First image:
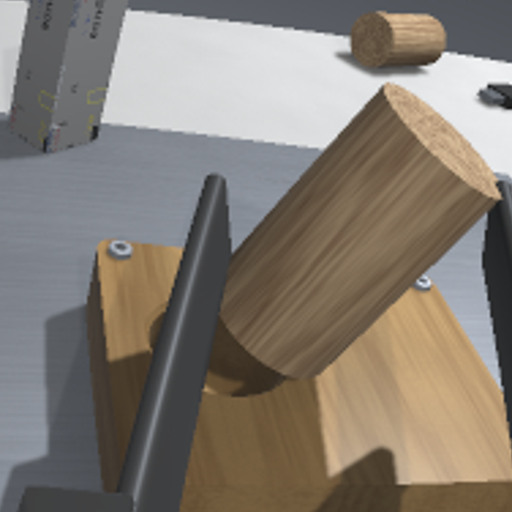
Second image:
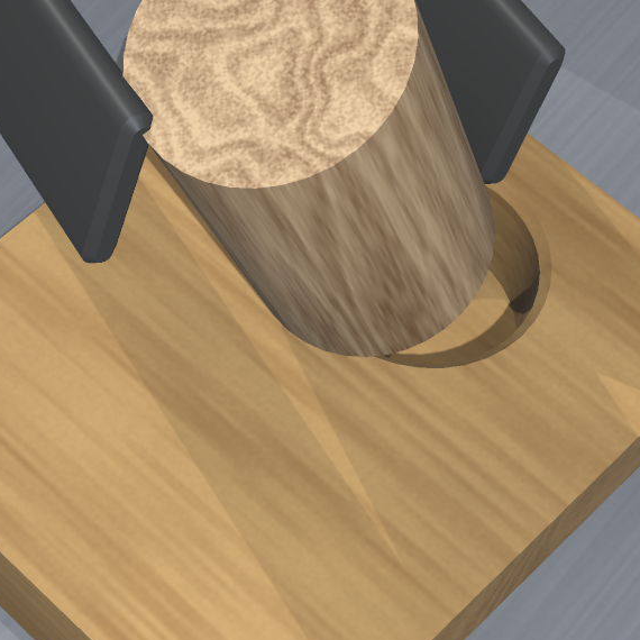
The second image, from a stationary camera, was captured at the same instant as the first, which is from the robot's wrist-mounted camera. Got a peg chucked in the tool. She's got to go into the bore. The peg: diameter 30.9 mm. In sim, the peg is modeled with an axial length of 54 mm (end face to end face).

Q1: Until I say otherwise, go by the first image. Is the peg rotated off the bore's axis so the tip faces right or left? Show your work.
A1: Tip at (270, 320)
50 mm back along its center line: (431, 152)
If it were straight, that would be at (345, 107)
The difference has a component of 98.0 px right
At about 5.31 px/mm, that's 98.0 / 5.31 = 18.5 mm
Its back end leans asin(18.5 / 50) = 22° that way, so its tip points left
So: Left
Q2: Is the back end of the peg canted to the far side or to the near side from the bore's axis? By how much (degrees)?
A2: 2° to the far side
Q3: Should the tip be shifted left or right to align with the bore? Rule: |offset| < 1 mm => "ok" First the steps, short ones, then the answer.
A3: Tip at (270, 320), bore at (219, 343)
Gap along the axis ≈ 9.6 mm
Pushed straight in, it lands at (259, 354)
Its miss has a component of 41.4 px right
Scale that way ≈ 4.58 px/mm
Offset = 41.4 / 4.58 = 9.0 mm
So: Left
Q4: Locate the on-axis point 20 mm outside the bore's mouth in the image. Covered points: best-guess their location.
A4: (242, 268)
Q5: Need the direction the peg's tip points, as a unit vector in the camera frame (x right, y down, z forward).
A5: [-0.65, 0.67, 0.37]
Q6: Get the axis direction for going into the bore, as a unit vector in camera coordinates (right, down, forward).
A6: [-0.32, 0.83, 0.47]
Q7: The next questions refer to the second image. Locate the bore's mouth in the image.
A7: (423, 256)
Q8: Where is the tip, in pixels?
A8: (371, 240)
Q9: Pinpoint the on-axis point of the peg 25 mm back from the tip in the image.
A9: (328, 160)
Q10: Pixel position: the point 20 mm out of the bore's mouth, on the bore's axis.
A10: (447, 168)
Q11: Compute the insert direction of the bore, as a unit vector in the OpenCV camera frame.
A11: [-0.01, 0.46, 0.89]
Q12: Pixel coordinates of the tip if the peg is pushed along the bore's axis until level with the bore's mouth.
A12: (362, 281)
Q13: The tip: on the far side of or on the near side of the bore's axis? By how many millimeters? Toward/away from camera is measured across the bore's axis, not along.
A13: 5.9 mm to the near side
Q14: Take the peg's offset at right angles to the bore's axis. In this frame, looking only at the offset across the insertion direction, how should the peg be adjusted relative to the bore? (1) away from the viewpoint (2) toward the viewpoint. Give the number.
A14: 1
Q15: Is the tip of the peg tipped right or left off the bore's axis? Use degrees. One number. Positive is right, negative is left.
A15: 16
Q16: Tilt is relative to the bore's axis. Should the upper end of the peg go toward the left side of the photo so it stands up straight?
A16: No
